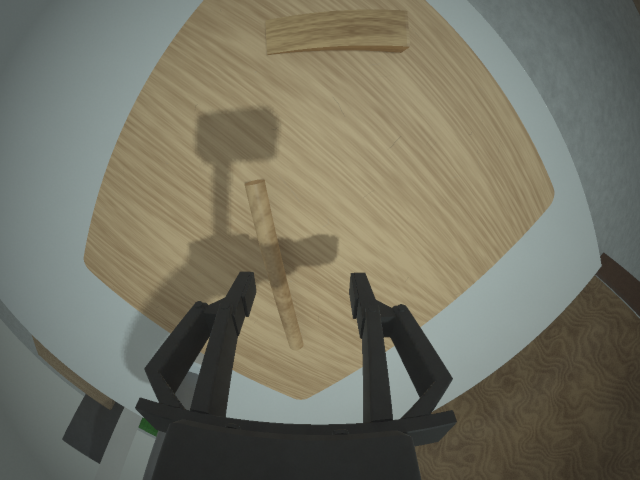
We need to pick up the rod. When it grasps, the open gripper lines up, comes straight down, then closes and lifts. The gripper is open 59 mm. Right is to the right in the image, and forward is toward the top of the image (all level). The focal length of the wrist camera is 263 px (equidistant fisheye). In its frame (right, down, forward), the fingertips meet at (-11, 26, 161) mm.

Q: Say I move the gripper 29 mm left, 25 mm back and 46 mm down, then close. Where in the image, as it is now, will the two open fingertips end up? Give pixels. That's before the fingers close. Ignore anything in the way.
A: (237, 273) and (307, 274)

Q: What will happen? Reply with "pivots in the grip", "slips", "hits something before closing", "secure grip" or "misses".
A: misses
